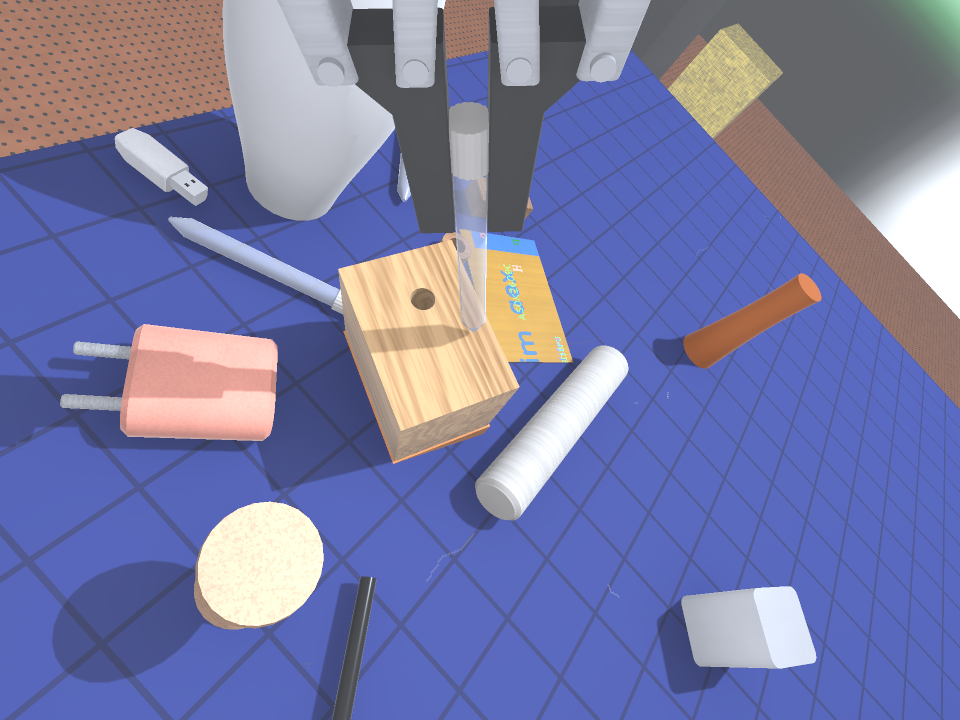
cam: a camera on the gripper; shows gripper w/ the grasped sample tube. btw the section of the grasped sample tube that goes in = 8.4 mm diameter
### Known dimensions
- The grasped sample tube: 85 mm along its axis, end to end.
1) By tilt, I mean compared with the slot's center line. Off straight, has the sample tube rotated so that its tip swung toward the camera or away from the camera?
Toward the camera

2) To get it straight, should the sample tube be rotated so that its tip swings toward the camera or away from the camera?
Away from the camera

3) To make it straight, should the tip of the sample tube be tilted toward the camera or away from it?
The tip should be tilted 3.9° away from the camera.

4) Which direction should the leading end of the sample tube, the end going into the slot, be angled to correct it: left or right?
left

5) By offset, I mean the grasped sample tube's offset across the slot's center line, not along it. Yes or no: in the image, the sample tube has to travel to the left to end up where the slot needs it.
Yes

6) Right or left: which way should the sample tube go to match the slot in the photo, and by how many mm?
Left, 21 mm

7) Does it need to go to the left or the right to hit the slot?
left

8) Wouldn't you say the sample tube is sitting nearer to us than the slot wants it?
Yes

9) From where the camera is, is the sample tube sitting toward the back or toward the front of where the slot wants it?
front

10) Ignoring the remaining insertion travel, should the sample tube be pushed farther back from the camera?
Yes.
